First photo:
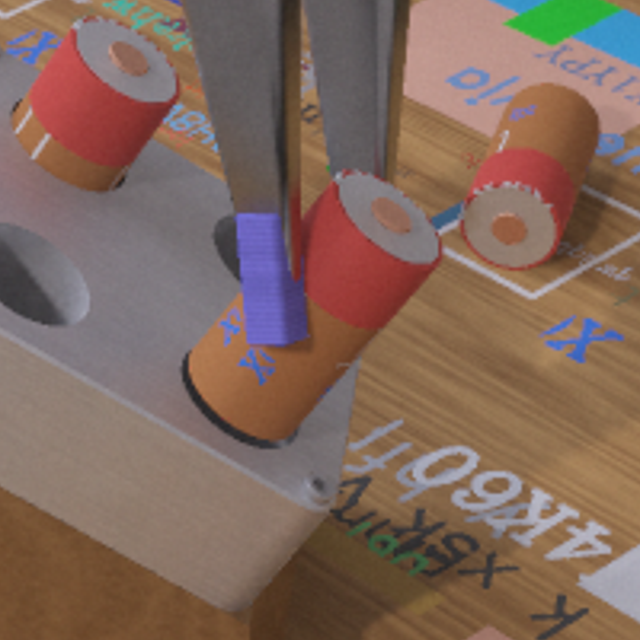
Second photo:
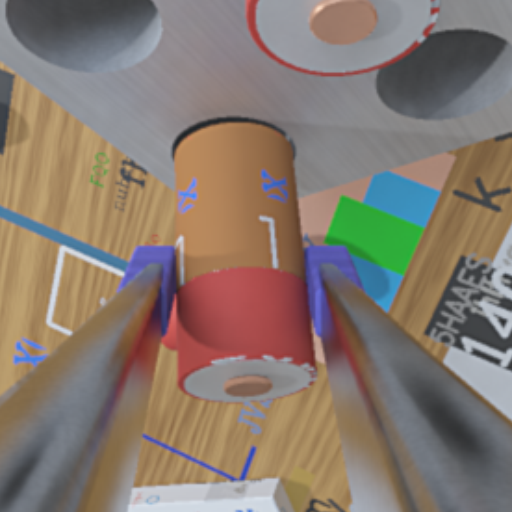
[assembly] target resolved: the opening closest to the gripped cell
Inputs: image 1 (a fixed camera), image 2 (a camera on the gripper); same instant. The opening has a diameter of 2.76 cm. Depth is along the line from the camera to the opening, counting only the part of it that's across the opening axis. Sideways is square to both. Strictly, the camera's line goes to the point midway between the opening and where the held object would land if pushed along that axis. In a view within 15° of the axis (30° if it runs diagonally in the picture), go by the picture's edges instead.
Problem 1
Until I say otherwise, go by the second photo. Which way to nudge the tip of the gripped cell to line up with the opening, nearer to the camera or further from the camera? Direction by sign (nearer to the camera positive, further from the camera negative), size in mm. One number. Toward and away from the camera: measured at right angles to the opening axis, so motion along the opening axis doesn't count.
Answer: -0.4
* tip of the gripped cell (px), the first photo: (241, 392)
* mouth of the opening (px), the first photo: (240, 396)
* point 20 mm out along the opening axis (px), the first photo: (294, 329)
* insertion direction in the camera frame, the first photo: [-0.50, 0.60, 0.63]
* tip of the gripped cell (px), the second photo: (233, 155)
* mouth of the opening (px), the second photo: (233, 153)
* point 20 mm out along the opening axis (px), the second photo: (233, 234)
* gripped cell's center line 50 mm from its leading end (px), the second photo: (247, 382)
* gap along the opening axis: 0.8 mm
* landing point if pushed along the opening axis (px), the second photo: (233, 152)
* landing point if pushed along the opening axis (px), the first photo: (239, 395)

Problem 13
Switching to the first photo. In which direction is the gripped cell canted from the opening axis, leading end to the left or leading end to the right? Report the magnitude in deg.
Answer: left, 1.4°

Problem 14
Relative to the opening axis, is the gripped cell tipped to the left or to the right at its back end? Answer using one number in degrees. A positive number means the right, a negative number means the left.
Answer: 1.4
